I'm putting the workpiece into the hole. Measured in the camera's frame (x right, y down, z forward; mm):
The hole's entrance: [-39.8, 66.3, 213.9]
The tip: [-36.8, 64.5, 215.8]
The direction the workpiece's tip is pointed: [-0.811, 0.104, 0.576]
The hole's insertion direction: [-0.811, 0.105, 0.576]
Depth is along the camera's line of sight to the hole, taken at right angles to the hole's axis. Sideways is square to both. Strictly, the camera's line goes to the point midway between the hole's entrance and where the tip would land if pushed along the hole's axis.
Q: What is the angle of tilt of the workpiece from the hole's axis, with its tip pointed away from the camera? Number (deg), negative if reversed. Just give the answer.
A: 0
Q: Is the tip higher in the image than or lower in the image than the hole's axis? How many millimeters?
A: 2.6 mm higher
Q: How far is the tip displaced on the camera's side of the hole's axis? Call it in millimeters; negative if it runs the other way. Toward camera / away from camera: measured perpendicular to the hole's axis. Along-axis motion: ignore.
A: -2.7
